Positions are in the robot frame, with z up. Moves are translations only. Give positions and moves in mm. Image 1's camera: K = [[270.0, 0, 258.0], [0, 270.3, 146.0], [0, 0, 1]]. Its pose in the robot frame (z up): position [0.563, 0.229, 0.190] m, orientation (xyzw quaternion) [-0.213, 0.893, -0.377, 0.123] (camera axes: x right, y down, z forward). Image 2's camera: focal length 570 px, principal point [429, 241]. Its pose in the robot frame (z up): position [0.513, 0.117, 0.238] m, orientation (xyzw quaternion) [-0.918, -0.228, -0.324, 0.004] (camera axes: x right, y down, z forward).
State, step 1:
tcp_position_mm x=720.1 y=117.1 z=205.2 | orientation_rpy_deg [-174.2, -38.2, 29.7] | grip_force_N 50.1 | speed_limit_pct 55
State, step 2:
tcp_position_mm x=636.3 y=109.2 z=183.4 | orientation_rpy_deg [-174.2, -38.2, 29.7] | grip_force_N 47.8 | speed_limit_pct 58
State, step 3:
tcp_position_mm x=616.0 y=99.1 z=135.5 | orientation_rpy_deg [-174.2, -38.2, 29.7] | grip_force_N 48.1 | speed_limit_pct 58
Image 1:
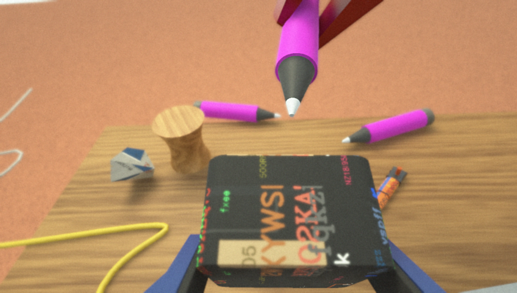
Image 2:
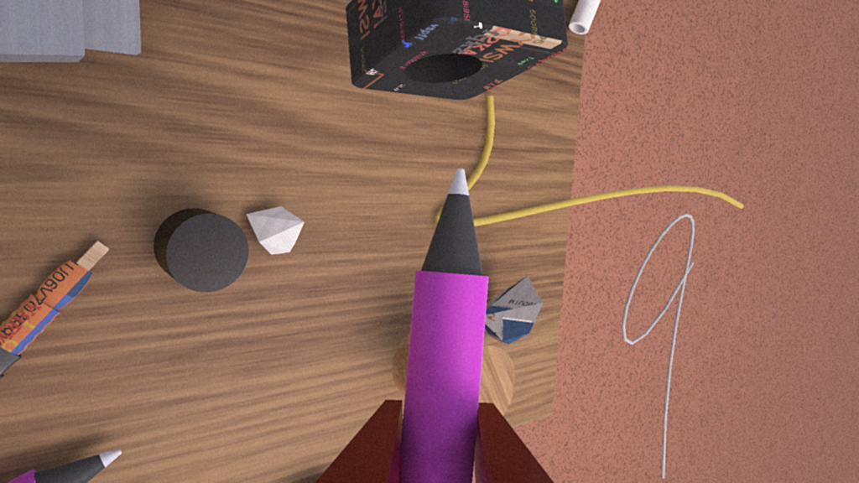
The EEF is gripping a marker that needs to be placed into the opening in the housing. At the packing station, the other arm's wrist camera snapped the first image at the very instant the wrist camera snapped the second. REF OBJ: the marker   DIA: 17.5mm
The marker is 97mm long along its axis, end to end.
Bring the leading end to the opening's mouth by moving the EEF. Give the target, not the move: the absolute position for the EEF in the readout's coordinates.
x=606.3 y=122.2 z=123.8
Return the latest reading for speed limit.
58%
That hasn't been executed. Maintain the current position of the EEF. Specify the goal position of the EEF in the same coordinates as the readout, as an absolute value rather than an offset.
x=616.0 y=99.1 z=135.5
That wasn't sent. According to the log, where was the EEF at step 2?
x=636.3 y=109.2 z=183.4
